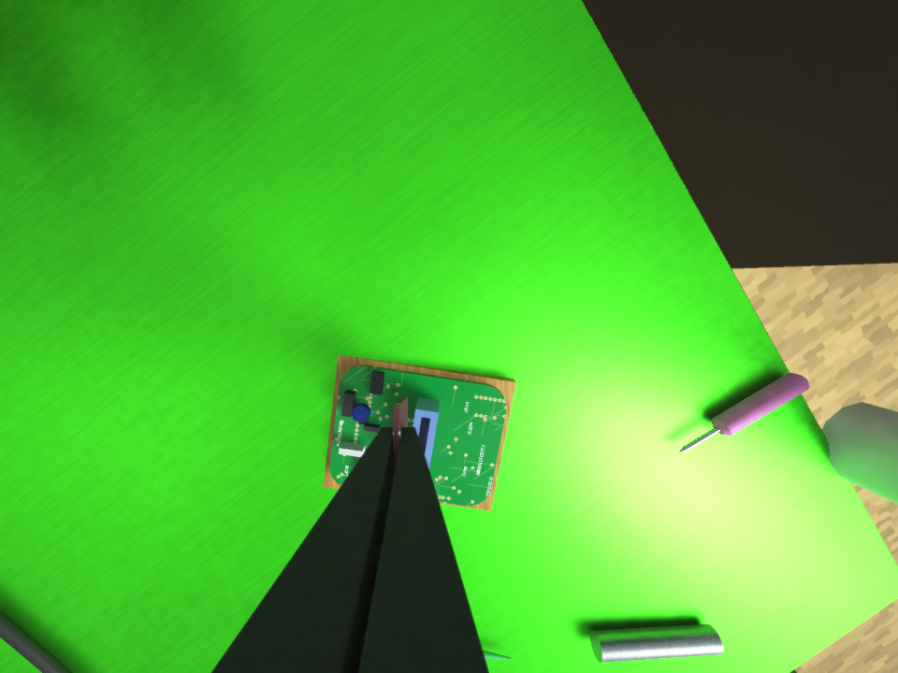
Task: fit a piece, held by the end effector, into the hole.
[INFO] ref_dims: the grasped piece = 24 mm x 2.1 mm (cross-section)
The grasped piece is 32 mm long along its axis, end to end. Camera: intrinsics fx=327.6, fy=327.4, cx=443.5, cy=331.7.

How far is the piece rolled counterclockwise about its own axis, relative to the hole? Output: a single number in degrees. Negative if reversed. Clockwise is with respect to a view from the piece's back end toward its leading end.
+9

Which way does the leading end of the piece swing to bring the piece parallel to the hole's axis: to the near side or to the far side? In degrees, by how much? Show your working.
If it were straight, the piece would be seen about 25° from end-on
It's seen about 11° from end-on
Its back end leans 25 - 11 = 14° to the near side, so its leading end points to the far side
So: near side, 14°

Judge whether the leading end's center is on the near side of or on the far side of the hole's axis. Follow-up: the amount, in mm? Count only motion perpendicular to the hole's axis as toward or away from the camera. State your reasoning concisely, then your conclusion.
Leading end at (405, 426), hole at (421, 446)
Gap along the axis ≈ 4.5 mm
Pushed straight in, it lands at (406, 421)
Its miss has a component of 21.6 px to the near side
Scale that way ≈ 2.29 px/mm
Offset = 21.6 / 2.29 = 9.4 mm
So: near side, 9.4 mm

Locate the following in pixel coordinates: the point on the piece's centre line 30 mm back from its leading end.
(396, 444)

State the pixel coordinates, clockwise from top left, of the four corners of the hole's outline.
(421, 416), (430, 418), (421, 475), (412, 474)

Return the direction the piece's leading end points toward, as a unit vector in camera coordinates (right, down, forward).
[-0.03, 0.11, 0.99]

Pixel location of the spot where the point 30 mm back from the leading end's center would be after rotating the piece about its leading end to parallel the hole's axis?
(393, 469)

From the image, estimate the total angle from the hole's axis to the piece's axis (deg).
15°
